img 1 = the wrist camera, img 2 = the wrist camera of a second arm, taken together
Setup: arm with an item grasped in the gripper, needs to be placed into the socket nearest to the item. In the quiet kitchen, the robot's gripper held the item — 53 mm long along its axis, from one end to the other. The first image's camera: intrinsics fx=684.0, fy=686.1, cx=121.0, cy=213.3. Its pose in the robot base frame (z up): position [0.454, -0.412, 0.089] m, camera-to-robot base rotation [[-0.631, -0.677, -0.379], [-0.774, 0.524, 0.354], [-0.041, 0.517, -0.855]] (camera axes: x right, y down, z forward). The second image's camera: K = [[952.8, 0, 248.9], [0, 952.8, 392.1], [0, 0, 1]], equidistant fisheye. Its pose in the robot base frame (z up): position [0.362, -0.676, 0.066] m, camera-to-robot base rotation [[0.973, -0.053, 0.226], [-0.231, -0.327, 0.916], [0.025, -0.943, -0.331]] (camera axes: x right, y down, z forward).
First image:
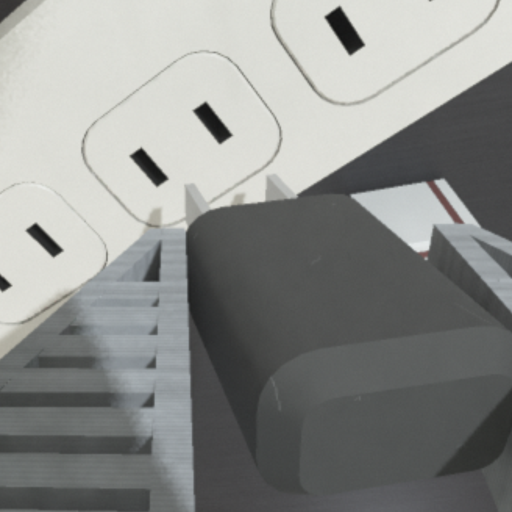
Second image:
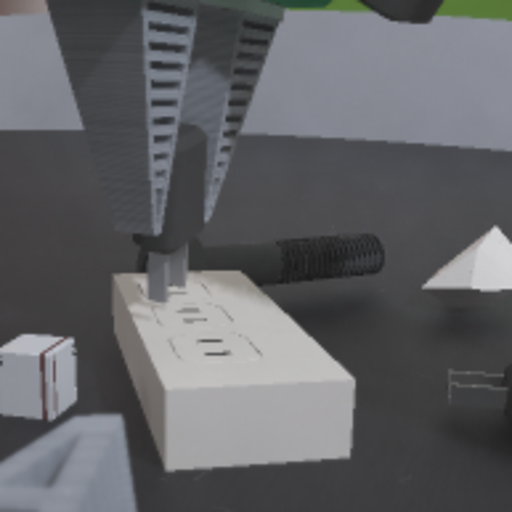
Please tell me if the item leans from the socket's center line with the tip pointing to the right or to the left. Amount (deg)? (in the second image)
1° left

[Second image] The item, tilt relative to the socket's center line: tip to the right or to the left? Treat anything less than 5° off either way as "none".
none

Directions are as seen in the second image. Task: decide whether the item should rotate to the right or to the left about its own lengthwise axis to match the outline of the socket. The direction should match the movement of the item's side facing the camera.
Right

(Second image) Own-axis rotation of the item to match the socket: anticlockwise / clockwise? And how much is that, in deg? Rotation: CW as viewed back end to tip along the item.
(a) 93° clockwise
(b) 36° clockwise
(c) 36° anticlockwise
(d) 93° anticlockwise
c

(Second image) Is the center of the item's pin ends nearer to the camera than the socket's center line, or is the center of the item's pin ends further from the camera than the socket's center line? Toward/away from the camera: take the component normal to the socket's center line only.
Nearer

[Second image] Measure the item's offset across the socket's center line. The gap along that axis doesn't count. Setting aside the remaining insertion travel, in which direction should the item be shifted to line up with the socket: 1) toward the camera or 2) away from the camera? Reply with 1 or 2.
2

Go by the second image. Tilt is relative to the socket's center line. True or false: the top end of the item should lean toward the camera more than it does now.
False

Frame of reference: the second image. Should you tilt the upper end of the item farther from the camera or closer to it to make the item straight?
farther

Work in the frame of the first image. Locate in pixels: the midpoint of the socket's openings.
(180, 145)

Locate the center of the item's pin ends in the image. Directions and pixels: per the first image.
(229, 197)

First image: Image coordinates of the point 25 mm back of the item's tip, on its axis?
(288, 275)

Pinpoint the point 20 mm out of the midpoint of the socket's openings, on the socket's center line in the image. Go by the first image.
(185, 209)

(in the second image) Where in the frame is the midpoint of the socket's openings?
(191, 315)

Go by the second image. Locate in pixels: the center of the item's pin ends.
(167, 293)

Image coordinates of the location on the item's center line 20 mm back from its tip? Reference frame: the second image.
(168, 234)

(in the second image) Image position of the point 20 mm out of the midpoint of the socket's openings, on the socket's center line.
(192, 253)

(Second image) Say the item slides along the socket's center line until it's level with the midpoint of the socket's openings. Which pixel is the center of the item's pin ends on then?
(167, 318)

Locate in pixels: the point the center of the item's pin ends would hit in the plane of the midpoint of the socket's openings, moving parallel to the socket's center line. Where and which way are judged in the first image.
(225, 172)

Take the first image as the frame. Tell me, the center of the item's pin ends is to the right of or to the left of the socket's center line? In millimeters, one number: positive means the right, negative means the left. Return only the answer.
6.5

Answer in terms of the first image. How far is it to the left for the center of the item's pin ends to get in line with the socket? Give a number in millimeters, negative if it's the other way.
6.5
